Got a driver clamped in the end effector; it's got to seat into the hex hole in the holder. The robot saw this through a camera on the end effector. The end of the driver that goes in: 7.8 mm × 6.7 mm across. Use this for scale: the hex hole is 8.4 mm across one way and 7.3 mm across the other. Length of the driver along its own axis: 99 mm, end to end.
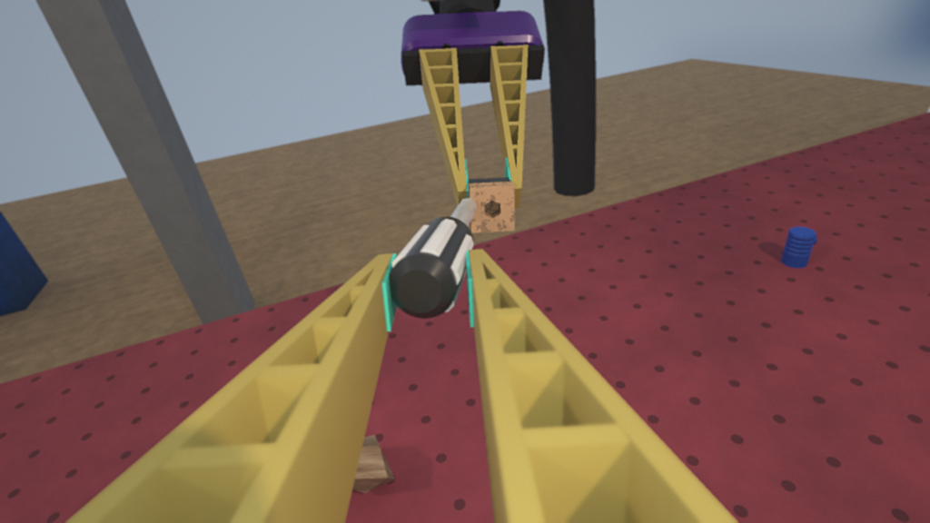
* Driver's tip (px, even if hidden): x=468, y=205
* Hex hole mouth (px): x=492, y=209
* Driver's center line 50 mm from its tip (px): x=450, y=236
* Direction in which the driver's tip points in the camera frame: [0.13, -0.32, 0.94]
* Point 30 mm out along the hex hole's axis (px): x=499, y=226
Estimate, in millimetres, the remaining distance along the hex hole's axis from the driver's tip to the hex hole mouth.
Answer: Hard to tell from nearly end-on: about 0 to 11 mm. A look from the side would settle it.
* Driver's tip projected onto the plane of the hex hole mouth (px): x=468, y=205
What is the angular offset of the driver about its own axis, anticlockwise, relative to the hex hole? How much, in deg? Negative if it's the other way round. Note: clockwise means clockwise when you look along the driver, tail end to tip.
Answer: -22
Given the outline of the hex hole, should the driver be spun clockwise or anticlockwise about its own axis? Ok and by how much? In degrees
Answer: Anticlockwise, 22 deg
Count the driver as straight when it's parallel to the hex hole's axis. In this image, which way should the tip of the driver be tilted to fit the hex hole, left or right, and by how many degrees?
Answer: Left, 9 degrees
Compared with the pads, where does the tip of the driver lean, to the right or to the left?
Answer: Right
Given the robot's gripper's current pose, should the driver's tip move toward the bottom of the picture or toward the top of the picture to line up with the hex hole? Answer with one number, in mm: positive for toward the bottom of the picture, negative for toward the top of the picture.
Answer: +1.9
